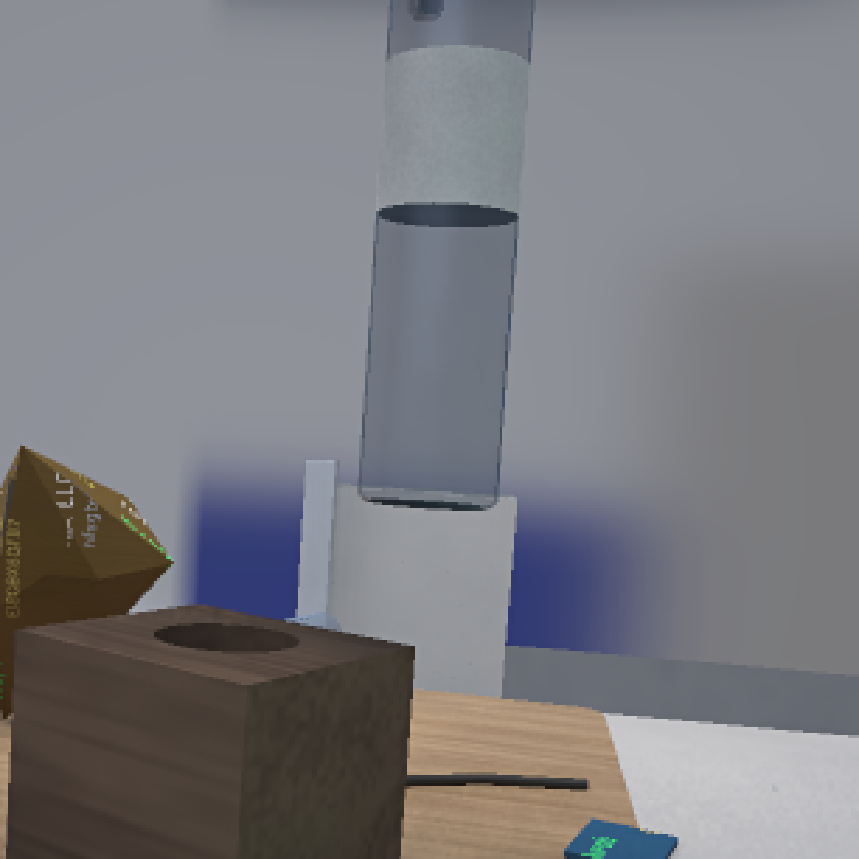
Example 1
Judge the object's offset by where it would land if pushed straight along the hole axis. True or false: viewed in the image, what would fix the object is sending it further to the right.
False
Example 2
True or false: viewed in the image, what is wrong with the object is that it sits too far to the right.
True
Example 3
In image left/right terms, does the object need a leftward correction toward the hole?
Yes
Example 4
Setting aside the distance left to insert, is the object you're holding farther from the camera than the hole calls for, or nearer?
Nearer
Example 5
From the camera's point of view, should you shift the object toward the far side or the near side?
The far side
